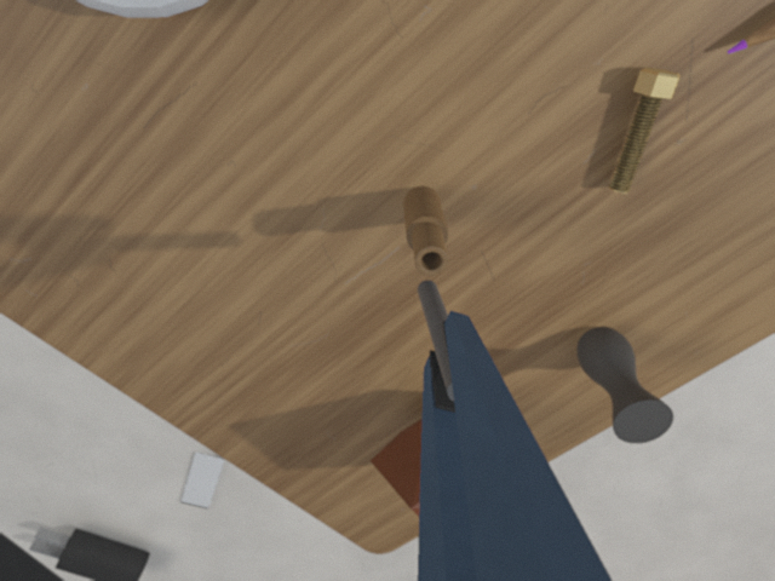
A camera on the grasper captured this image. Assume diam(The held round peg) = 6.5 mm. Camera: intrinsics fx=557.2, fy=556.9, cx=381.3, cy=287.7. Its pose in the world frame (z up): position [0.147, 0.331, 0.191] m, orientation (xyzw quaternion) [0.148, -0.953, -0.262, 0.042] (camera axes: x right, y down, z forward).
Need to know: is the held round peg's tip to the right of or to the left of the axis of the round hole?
Left
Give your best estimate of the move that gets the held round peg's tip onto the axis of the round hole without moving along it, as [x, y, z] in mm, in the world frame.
[-0.2, -5.4, 0.0]
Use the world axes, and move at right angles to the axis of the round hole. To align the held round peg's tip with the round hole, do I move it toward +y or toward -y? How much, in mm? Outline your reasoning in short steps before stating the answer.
Move to the right ≈ 2.7 mm, along [-0.88, -0.47, 0.00]
Move away from the viewer ≈ -4.7 mm, along [-0.47, 0.88, 0.00]
y: 2.7 × -0.47 + -4.7 × 0.88 = -5.4 mm
=> -y, 5.4 mm
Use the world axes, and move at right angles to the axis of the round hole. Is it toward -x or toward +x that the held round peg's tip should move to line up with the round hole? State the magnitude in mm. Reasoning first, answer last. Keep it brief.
Move to the right ≈ 2.7 mm, along [-0.88, -0.47, 0.00]
Move away from the viewer ≈ -4.7 mm, along [-0.47, 0.88, 0.00]
x: 2.7 × -0.88 + -4.7 × -0.47 = -0.2 mm
=> -x, 0.2 mm
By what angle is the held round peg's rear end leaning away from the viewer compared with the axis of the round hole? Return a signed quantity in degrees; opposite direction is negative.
-7
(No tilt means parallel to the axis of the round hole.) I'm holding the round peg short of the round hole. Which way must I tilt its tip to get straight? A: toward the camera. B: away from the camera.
A
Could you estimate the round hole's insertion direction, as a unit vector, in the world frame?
[0.00, 0.00, -1.00]
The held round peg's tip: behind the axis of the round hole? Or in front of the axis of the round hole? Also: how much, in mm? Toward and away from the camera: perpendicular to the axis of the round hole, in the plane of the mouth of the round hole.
Behind, 4.7 mm
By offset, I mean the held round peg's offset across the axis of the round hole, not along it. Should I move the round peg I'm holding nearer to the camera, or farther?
I should move it nearer.
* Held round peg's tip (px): [427, 289]
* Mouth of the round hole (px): [431, 262]
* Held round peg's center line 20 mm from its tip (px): [436, 316]
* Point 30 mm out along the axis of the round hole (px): [440, 312]
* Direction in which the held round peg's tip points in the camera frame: [-0.06, -0.38, 0.92]
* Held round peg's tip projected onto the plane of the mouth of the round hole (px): [425, 275]
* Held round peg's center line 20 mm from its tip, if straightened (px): [432, 325]
